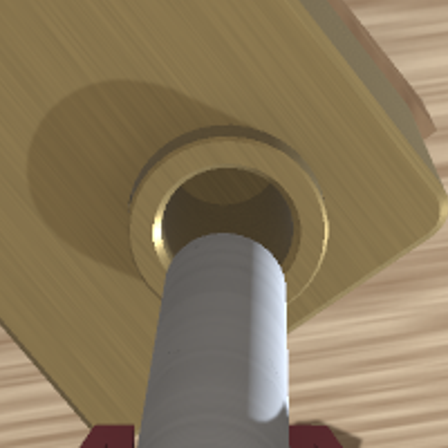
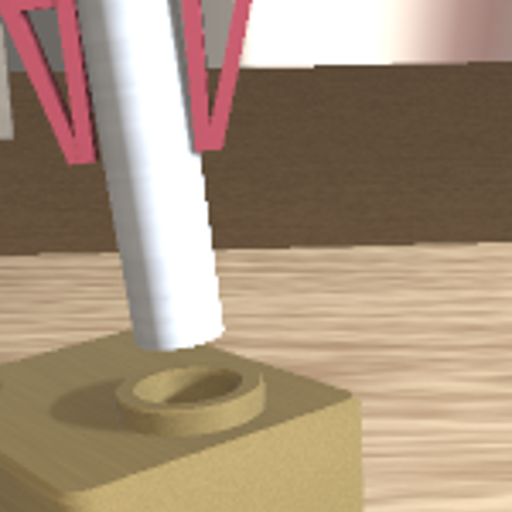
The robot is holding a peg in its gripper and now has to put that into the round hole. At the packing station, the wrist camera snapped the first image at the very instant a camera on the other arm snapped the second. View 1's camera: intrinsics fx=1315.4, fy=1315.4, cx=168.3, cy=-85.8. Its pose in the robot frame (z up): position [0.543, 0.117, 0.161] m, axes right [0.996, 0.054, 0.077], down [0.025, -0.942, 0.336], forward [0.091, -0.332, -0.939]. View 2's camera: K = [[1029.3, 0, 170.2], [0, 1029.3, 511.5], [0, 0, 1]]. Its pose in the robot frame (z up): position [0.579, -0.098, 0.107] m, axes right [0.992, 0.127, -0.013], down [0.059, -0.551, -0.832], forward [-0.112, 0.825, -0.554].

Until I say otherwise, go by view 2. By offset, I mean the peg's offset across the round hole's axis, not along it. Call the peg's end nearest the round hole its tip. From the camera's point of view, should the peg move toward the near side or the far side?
Toward the far side.

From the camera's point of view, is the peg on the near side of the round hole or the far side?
The near side.

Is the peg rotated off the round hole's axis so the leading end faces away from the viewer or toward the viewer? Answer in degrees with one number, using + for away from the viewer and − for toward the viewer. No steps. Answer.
-1

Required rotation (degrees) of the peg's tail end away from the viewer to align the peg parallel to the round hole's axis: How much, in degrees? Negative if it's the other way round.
-1

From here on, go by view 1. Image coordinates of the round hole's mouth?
(227, 233)

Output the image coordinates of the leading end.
(224, 289)

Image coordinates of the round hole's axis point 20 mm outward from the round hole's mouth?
(230, 327)

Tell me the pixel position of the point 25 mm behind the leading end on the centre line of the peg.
(214, 430)

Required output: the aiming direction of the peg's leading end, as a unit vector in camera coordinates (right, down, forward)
[0.08, -0.20, 0.98]

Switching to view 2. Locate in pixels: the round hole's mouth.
(188, 384)

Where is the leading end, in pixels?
(178, 336)

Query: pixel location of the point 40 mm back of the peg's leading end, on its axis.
(130, 26)

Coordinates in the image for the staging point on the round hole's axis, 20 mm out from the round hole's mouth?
(174, 246)

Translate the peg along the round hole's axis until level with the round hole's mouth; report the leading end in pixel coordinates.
(184, 390)

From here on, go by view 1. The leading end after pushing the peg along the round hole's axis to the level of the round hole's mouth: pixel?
(223, 253)
